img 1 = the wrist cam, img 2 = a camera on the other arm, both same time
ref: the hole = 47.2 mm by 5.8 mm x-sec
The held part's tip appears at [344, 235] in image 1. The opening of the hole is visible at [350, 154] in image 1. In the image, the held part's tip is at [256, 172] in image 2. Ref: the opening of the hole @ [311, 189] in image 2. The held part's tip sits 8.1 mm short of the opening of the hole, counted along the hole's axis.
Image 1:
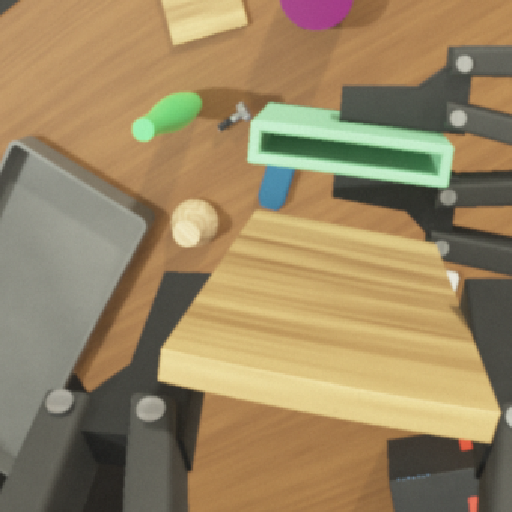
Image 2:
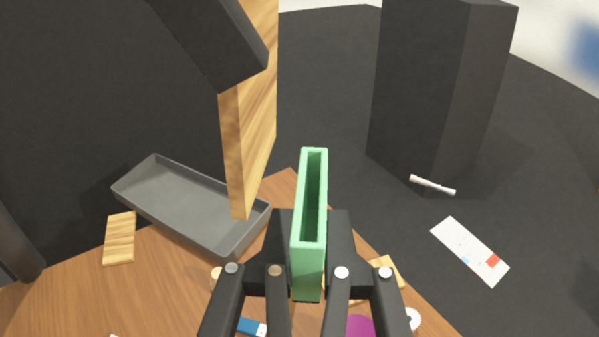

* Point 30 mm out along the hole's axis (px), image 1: [350, 180]
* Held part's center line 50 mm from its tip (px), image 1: [338, 300]
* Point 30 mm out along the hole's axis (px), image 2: [313, 118]
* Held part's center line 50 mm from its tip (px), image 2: [253, 30]
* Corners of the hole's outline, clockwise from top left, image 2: [307, 150], [321, 151], [317, 241], [298, 240]
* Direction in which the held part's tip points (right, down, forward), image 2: [-0.05, 0.78, 0.63]
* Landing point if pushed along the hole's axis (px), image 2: [258, 188]
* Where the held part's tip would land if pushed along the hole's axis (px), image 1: [344, 226]
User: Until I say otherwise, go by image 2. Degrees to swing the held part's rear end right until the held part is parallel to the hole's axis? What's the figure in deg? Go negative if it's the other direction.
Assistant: -3.5
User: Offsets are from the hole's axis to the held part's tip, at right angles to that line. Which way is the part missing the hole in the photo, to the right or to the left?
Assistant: It's missing it to the left.
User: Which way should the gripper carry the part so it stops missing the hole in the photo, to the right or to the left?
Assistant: It should carry it to the right.
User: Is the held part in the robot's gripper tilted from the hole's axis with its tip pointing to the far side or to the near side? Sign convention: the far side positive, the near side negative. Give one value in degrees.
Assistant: -0.7
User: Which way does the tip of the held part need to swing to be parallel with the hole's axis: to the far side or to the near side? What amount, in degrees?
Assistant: Far side, 0.7°
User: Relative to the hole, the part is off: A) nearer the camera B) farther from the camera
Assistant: B
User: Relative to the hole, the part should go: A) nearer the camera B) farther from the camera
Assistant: A
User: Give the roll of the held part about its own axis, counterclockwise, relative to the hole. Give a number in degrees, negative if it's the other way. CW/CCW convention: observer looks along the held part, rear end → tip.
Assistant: -3.2
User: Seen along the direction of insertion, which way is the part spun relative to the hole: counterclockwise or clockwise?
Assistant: It's spun clockwise.
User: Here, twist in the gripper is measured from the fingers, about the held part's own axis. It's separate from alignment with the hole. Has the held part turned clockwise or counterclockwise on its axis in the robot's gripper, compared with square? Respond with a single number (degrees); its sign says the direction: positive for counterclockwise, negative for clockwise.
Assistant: -9.8
